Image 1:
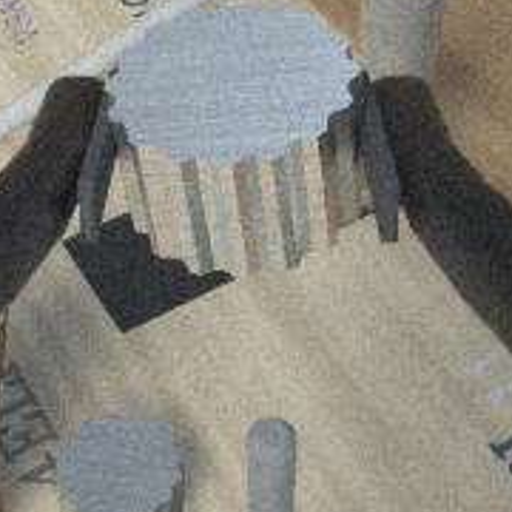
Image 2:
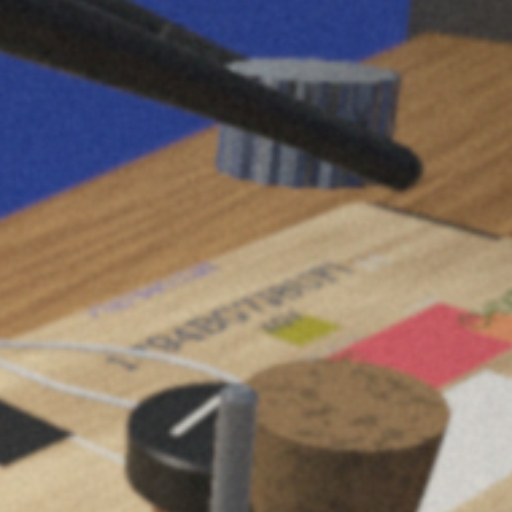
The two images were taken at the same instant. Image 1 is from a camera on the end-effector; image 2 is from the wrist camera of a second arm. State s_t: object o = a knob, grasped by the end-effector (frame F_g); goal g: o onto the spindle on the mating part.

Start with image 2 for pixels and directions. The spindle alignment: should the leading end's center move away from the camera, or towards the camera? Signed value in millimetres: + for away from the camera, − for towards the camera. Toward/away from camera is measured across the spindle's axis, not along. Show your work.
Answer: Image 2: leading end at (300, 172), spindle at (239, 388)
Image 1: leading end at (247, 188), spindle at (272, 433)
Let g be the gap along the axis, d the offset away from image 2's camera, and s the offset to the right in image 2
s ≈ 6.0 mm
In image 2 it looks 30.7 mm out along the axis: 0.9 g + 0.44 d - 0.01 s = 30.7
In image 1 it looks -3.1 mm across the axis (right is positive): -0.94 d + 0.35 s = -3.1
Solving: g = 31.5 mm, d = 5.5 mm
Final answer: -5.5
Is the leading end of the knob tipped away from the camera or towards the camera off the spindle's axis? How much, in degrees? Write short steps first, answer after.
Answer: If it were straight, the knob would be seen about 72° from end-on
It's seen about 79° from end-on
Its upper end leans 79 - 72 = 7° away from the camera, so its leading end points towards the camera
Final answer: 7° towards
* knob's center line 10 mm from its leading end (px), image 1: (236, 111)
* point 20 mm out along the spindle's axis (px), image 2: (248, 261)
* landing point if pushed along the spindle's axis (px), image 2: (282, 375)
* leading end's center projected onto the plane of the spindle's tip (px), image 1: (246, 373)
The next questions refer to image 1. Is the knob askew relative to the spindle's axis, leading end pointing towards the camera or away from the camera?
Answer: towards
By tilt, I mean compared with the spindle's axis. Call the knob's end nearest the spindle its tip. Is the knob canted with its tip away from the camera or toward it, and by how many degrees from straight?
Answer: Tip toward the camera, 4°
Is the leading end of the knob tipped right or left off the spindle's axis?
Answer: right
